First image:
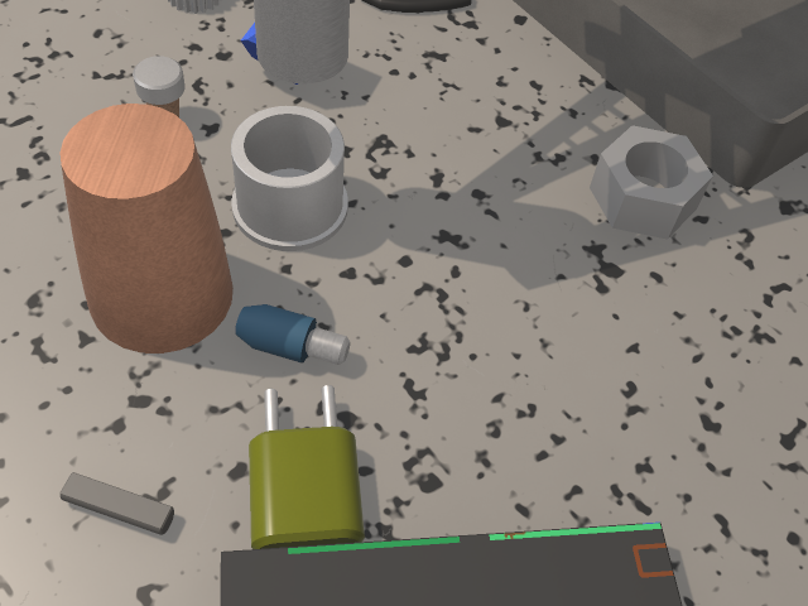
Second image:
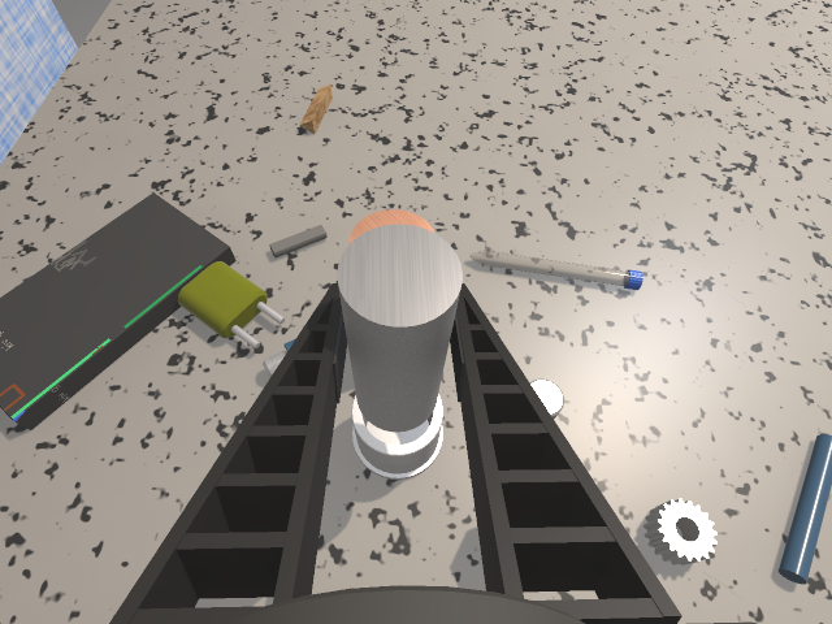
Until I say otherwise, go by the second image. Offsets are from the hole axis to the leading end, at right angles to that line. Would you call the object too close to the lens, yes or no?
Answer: Yes
